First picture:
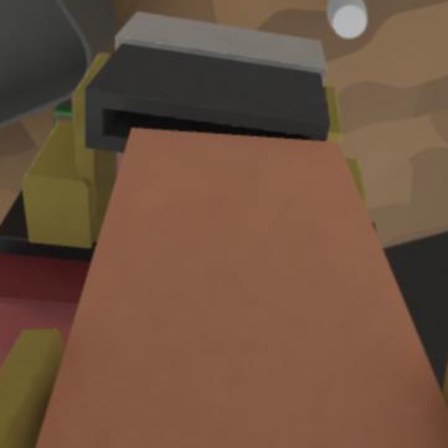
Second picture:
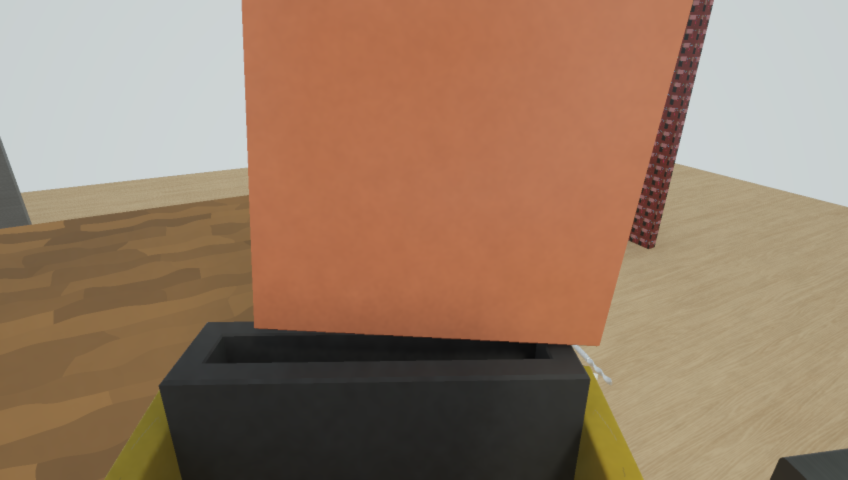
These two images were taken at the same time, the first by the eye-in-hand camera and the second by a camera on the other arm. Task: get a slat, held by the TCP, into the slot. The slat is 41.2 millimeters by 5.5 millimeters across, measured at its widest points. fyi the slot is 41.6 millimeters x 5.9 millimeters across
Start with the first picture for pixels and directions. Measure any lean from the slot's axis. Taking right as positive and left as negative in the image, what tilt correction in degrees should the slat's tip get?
5°
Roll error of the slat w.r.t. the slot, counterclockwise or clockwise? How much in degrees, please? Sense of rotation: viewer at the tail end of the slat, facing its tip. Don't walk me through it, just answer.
1 degree counterclockwise
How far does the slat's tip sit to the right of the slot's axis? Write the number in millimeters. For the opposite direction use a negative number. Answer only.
+6
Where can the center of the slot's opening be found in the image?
[207, 136]
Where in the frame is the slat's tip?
[237, 147]
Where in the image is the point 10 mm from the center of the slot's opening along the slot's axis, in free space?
[202, 159]
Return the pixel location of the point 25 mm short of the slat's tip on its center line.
[242, 217]
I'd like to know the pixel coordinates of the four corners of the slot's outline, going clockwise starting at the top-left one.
[103, 108], [310, 136], [305, 161], [102, 135]
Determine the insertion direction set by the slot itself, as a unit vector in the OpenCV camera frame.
[-0.06, -0.46, 0.89]
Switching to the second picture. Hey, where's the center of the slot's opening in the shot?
[380, 345]
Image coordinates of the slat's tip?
[430, 326]
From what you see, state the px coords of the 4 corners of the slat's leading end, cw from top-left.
[266, 305], [582, 323], [599, 347], [254, 329]
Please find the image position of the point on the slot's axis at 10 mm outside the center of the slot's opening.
[378, 274]
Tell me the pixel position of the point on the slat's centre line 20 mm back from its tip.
[449, 167]
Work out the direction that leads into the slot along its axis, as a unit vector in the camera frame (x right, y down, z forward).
[-0.01, 0.93, 0.36]
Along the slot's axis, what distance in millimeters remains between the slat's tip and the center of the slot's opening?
3 mm
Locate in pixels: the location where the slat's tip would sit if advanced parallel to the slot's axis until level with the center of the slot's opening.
[430, 345]
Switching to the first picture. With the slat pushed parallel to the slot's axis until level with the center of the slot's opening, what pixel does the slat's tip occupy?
[238, 140]
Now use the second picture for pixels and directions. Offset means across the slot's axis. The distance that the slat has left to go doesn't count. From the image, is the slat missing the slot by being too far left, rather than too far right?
No
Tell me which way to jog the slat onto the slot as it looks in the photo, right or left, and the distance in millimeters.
Left, 6 millimeters
